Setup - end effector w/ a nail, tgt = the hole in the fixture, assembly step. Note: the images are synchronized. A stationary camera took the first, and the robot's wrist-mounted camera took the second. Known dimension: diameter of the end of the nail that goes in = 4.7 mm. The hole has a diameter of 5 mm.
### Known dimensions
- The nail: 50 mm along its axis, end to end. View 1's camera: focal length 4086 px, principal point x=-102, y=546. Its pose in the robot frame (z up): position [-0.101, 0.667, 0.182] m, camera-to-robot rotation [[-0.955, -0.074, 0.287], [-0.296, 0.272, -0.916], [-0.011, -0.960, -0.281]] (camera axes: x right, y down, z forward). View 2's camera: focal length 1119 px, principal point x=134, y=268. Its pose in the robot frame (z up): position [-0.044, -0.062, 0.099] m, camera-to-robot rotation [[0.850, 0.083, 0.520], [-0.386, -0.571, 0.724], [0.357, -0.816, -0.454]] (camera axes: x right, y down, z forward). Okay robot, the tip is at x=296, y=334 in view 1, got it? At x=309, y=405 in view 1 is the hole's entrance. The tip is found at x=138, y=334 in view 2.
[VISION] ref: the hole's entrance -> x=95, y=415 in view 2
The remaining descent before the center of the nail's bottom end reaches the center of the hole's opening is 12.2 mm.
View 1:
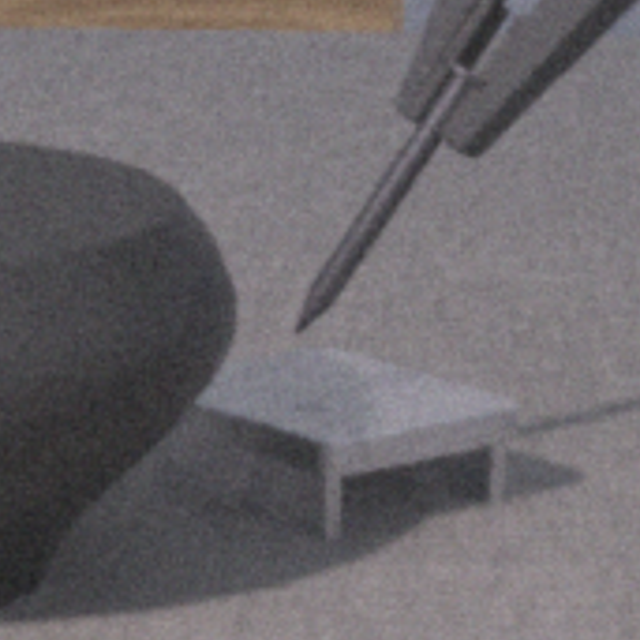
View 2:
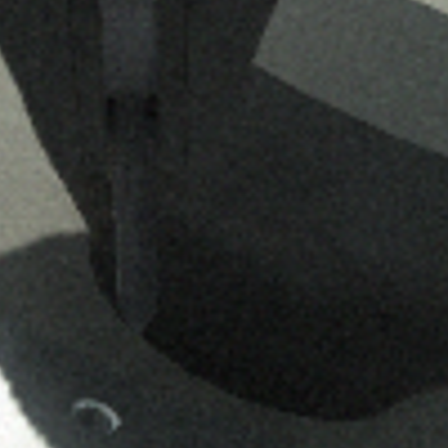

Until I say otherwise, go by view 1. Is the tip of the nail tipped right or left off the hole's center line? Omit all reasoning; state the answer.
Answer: left
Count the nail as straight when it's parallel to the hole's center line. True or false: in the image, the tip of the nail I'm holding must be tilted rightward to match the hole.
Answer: True
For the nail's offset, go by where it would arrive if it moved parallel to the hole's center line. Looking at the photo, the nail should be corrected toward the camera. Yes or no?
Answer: No
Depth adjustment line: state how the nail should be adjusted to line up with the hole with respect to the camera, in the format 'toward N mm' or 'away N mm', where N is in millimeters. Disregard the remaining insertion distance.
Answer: away 1.1 mm
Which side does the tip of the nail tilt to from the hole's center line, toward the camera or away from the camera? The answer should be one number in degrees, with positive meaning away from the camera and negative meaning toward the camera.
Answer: -11.6
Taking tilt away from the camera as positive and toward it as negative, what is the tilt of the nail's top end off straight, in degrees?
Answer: +11.6°
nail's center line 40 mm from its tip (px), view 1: x=435, y=125
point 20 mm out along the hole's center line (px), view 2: x=152, y=289
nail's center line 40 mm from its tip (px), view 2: x=132, y=121
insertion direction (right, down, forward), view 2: [-0.36, 0.82, 0.45]
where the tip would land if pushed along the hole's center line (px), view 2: x=105, y=408
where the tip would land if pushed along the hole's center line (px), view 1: x=294, y=407
